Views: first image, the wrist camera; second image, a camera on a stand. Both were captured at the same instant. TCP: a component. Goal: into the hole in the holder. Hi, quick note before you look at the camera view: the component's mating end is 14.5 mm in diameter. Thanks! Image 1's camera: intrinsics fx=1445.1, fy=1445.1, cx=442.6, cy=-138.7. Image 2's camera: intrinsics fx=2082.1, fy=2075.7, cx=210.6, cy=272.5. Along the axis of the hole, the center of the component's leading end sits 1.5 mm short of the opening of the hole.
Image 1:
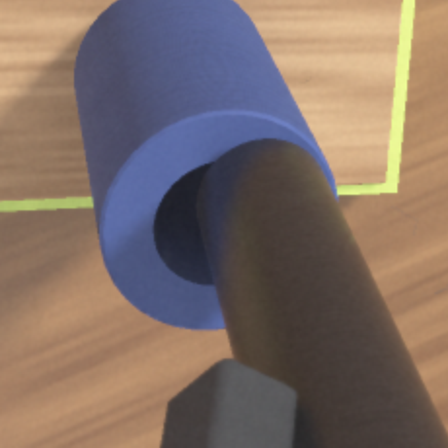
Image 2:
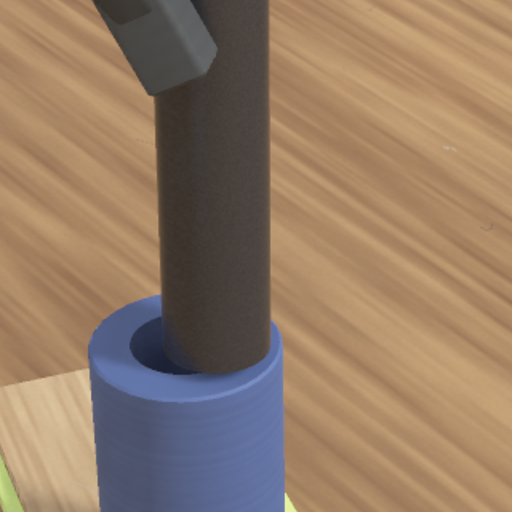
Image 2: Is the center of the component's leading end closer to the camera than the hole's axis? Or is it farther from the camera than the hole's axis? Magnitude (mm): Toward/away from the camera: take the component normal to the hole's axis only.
Closer, 2.9 mm

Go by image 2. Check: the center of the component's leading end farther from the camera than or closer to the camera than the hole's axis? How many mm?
Closer, 2.9 mm

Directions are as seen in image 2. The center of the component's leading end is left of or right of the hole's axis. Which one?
Right

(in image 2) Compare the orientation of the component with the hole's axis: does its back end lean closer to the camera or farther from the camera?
Farther

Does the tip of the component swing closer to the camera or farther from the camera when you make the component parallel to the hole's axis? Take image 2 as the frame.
Farther
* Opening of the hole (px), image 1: (222, 223)
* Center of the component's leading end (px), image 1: (262, 200)
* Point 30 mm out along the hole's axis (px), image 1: (273, 375)
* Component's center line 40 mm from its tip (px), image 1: (337, 404)
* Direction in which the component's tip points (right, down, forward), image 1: [-0.27, -0.21, 0.94]
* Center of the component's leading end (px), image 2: (216, 344)
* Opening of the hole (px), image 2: (185, 342)
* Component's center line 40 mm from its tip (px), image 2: (211, 73)
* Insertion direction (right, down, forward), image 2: [0.03, 0.84, 0.53]
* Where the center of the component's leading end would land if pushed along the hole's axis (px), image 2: (217, 353)
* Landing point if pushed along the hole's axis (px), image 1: (260, 194)
